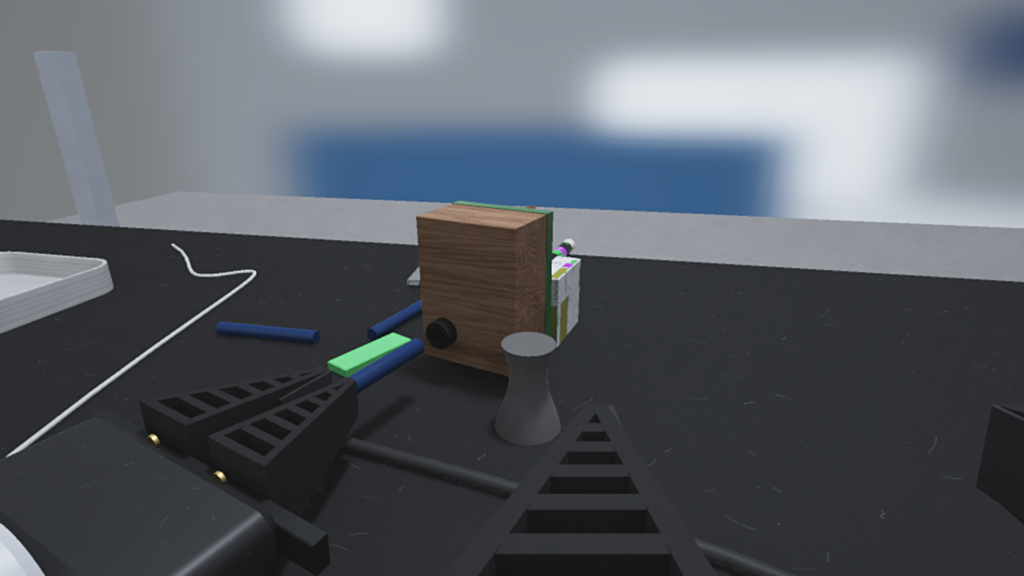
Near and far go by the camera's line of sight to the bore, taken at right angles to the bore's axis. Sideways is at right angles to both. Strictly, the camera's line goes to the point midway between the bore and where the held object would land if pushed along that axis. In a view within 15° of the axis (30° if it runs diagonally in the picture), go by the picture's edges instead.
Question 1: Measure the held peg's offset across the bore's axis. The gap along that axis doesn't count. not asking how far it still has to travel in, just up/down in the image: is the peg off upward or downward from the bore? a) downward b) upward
b

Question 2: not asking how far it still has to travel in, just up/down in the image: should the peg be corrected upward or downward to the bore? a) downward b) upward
a
